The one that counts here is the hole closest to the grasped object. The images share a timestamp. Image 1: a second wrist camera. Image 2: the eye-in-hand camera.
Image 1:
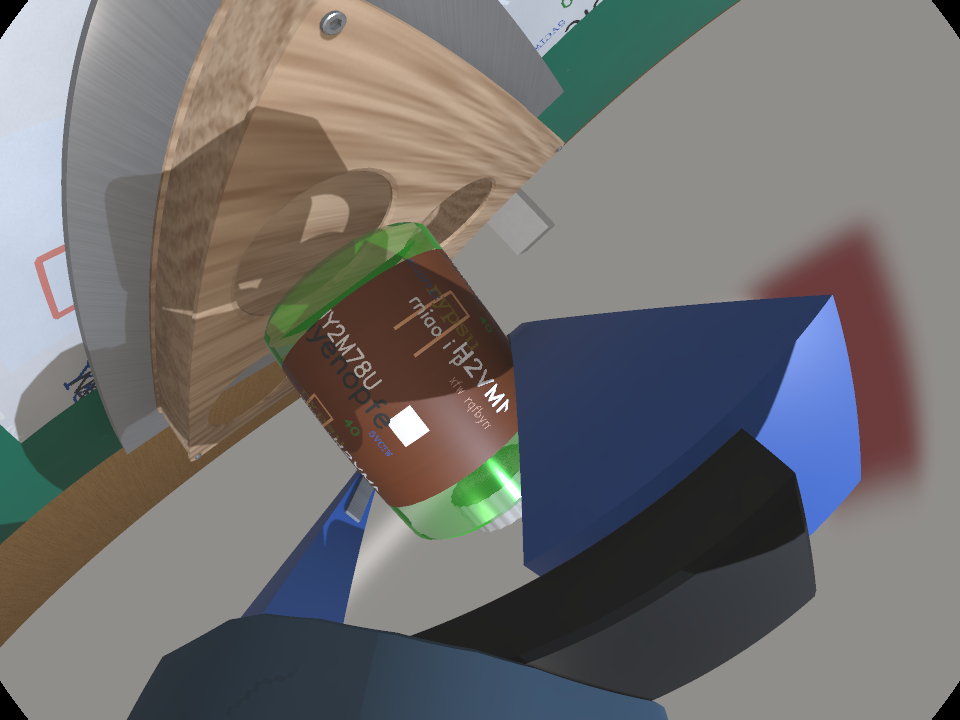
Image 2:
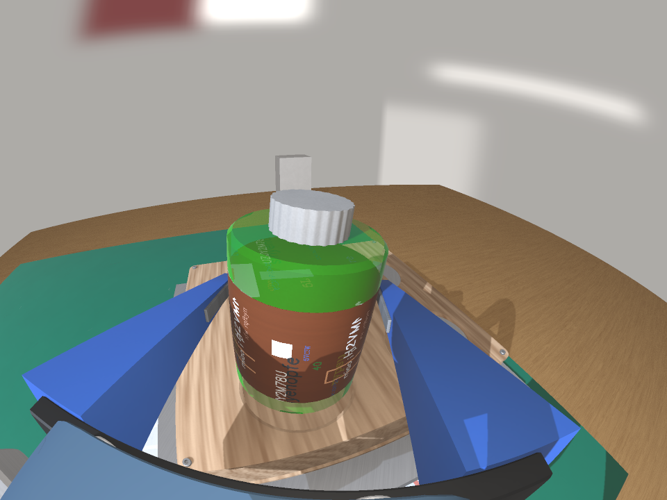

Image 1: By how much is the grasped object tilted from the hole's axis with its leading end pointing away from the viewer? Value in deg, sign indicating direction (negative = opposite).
-4

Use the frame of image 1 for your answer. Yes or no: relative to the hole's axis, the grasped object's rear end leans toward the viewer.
No

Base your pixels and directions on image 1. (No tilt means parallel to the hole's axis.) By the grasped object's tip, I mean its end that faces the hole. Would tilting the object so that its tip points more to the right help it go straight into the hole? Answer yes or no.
no

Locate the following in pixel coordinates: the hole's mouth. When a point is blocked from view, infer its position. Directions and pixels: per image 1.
(319, 251)

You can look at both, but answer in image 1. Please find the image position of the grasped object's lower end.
(344, 283)

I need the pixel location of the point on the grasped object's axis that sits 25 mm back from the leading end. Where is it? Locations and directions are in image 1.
(389, 346)

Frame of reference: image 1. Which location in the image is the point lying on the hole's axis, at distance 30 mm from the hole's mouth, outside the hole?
(375, 317)

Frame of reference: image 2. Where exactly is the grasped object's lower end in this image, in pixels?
(295, 366)

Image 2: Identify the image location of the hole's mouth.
(297, 380)

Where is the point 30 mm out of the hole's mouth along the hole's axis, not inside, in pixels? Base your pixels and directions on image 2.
(293, 346)

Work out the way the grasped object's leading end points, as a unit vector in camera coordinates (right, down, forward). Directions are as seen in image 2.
[-0.14, 0.91, 0.40]

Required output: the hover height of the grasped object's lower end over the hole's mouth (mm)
15.1

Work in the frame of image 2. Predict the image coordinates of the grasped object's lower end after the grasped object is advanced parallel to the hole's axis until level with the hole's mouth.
(296, 382)

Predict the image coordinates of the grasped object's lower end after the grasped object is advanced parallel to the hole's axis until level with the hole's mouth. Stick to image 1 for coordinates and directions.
(317, 250)

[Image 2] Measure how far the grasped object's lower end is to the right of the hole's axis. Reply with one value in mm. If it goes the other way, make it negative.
-0.2
